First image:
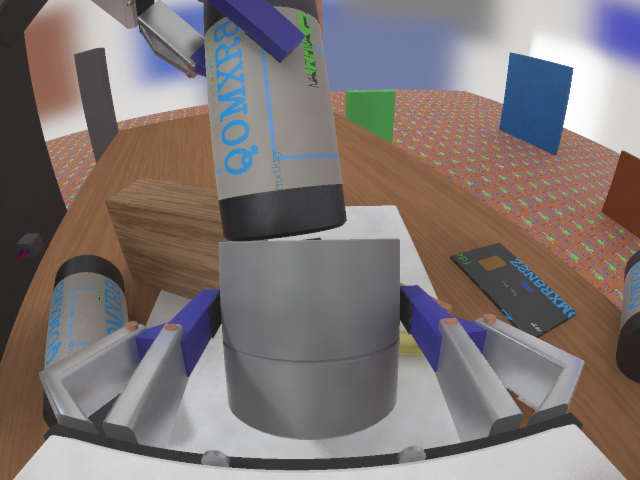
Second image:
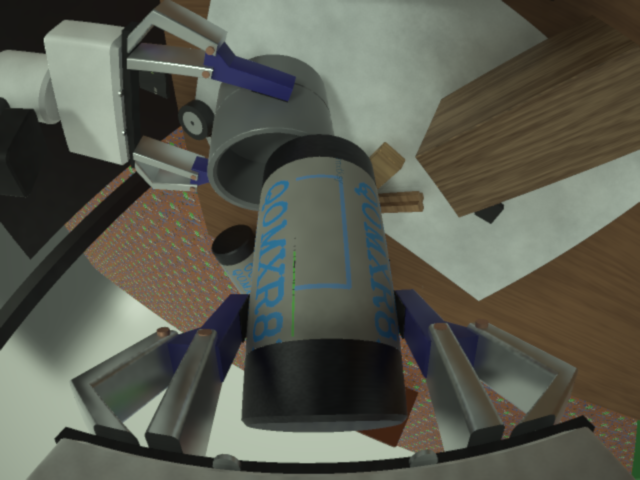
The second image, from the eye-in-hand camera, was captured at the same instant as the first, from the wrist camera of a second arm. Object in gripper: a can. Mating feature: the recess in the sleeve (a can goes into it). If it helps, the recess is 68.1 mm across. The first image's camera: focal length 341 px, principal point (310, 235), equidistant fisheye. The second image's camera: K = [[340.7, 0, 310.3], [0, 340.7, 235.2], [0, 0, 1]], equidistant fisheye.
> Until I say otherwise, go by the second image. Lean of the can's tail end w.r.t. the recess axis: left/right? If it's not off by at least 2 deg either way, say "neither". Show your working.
Leading end at (318, 175)
50 mm back along its center line: (320, 247)
If it were straight, that would be at (328, 254)
The difference has a component of 7.9 px left
At about 2.03 px/mm, that's 7.9 / 2.03 = 3.9 mm
Its tail end leans asin(3.9 / 50) = 4° that way, so its leading end points right
Answer: left
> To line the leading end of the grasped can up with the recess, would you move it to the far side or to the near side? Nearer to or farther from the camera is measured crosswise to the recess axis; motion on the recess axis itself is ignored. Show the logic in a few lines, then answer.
The second image: leading end at (318, 175), recess at (273, 176)
The first image: leading end at (285, 231), recess at (309, 240)
Let g be the gap along the axis, d the offset away from the second image's camera, and s the offset to the right in the second image
s ≈ 26.1 mm
In the second image it looks 0.5 mm out along the axis: 0.78 g + 0.62 d - 0.05 s = 0.5
In the first image it looks -11.9 mm across the axis (right is positive): 0.94 d - 0.34 s = -11.9
Solving: g = 4.9 mm, d = -3.2 mm
Answer: far side
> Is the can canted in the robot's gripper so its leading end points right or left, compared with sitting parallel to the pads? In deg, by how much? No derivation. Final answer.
0 deg
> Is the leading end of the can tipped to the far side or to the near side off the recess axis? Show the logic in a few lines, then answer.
If it were straight, the can would be seen about 52° from end-on
It's seen about 44° from end-on
Its tail end leans 52 - 44 = 8° to the near side, so its leading end points to the far side
Answer: far side
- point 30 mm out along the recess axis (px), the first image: (307, 172)
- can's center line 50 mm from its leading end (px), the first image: (273, 134)
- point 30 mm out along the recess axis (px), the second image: (275, 219)
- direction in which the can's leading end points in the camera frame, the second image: [-0.01, -0.81, 0.59]
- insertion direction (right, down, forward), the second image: [-0.09, -0.88, 0.47]
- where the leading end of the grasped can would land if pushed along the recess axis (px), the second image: (317, 169)
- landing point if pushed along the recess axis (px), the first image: (285, 241)
